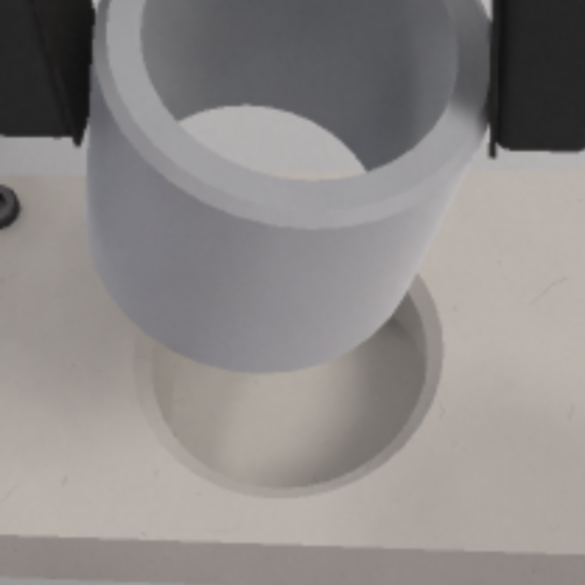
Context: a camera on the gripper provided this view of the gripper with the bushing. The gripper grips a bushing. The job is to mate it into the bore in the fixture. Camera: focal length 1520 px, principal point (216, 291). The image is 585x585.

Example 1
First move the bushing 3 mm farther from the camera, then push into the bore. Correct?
No. Tilt the bushing's top 14° left and 5° farther from the camera, pivoting on its leading end. Then make that move, and guide it straight in.
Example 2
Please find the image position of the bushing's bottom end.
(253, 217)
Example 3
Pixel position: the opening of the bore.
(285, 350)
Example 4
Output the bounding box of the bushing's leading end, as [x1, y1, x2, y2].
[84, 75, 419, 373]
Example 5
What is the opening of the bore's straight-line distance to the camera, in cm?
18.9 cm
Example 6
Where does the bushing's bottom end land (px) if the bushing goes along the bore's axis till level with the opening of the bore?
(294, 368)
